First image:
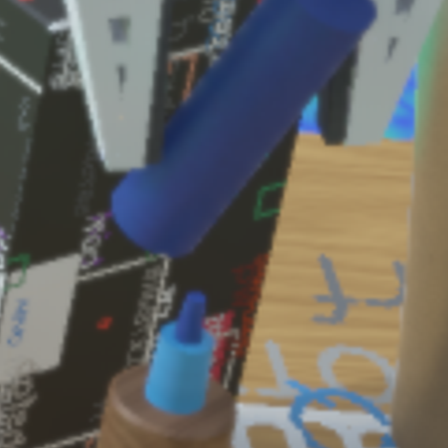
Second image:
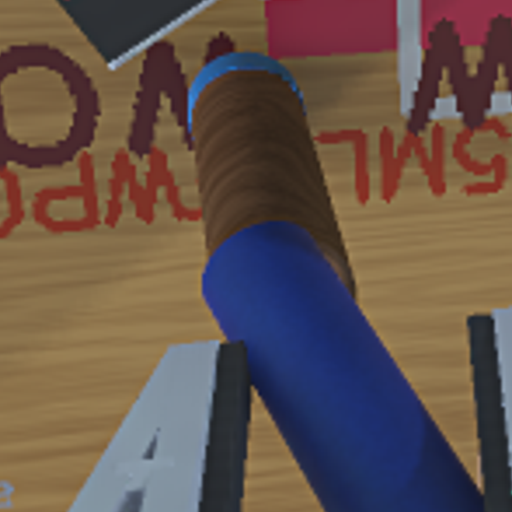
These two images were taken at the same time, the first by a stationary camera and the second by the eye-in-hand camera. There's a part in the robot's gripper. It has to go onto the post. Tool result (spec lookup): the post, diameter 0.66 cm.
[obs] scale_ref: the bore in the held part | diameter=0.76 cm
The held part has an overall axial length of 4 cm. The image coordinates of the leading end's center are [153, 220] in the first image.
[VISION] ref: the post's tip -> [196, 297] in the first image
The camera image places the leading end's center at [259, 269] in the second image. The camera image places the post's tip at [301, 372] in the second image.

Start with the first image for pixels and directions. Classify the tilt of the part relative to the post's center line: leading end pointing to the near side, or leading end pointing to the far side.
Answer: Far side
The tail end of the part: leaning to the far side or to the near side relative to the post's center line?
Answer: Near side
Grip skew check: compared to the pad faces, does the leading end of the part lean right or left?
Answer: Left
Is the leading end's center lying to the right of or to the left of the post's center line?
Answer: Left
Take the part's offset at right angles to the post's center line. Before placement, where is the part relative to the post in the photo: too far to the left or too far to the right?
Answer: It's too far to the left.
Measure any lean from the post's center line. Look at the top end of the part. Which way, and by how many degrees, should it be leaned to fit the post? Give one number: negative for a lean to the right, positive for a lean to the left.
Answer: +19°
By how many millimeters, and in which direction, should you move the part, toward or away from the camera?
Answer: 11 mm toward the camera
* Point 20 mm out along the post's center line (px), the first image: [229, 147]
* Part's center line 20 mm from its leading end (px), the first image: [239, 110]
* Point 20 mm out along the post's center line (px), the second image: [327, 494]
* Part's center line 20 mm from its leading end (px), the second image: [352, 420]
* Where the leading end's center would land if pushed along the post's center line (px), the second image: [257, 259]
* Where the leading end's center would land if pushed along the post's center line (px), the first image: [150, 235]
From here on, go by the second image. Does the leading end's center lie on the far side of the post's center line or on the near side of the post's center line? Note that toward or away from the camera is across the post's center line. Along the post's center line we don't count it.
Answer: Near side
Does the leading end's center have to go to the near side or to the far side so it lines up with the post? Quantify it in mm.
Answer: 12 mm to the far side
